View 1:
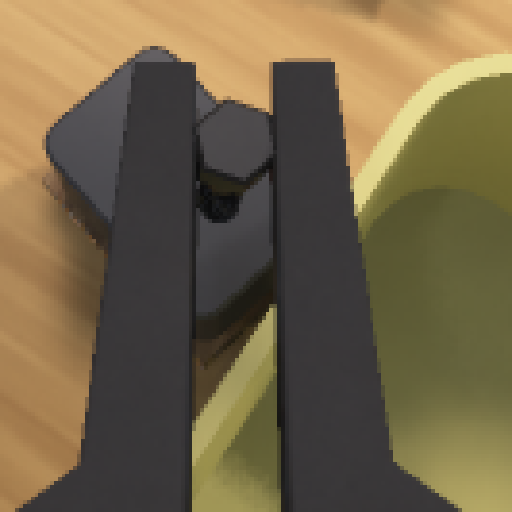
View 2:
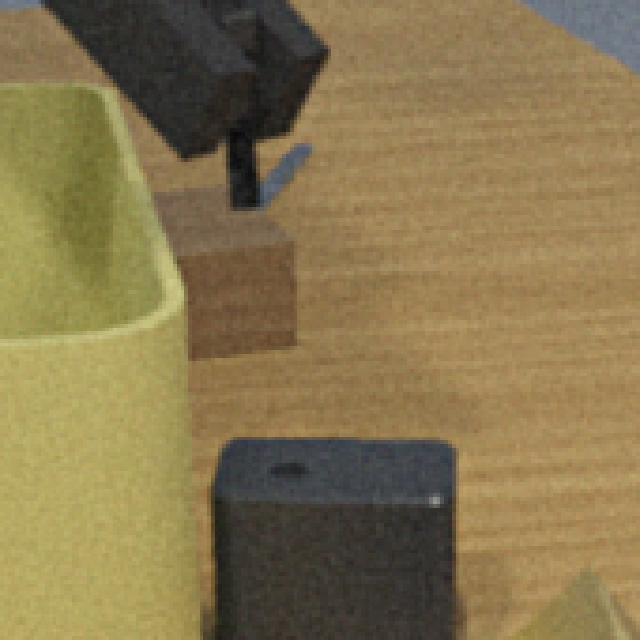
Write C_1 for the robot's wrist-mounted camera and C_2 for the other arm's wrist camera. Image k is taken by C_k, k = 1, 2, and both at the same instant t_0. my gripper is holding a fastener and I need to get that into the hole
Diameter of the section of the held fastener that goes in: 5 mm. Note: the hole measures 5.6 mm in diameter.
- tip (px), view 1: (218, 198)
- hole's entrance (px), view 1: (219, 203)
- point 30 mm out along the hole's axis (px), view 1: (216, 155)
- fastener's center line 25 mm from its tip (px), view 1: (233, 149)
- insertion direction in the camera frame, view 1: [-0.01, 0.34, 0.94]
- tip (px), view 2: (246, 206)
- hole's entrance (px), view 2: (289, 470)
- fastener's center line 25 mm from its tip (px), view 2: (230, 36)
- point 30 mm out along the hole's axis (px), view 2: (283, 275)
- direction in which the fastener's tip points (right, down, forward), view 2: [0.11, 0.93, 0.34]
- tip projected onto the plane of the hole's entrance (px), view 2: (255, 457)
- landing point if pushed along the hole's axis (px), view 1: (221, 254)
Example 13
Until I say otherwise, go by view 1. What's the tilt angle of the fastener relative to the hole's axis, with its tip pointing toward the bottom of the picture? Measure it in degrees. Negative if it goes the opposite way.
0
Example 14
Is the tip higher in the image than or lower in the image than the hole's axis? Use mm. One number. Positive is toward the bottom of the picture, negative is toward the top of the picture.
7
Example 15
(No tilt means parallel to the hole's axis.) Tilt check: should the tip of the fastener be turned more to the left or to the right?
right
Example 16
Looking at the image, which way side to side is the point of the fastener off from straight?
Left
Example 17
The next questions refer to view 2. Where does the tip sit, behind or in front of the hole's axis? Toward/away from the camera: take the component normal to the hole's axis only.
behind
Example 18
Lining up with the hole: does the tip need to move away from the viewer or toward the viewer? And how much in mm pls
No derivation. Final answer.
toward, 5 mm
